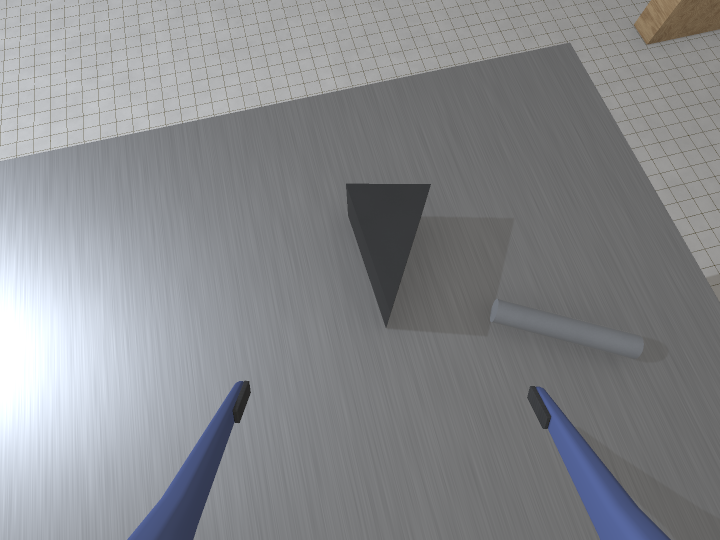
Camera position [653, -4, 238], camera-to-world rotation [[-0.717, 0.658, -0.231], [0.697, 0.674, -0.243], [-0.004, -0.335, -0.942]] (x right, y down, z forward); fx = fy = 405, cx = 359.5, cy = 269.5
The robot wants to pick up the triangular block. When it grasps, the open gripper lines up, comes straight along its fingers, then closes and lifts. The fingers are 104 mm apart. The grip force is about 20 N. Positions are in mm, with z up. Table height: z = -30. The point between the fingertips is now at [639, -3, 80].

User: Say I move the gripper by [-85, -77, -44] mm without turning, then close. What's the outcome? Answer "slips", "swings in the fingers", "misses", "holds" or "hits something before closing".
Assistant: misses

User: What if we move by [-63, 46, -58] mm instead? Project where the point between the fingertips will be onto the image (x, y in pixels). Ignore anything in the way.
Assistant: [530, 373]
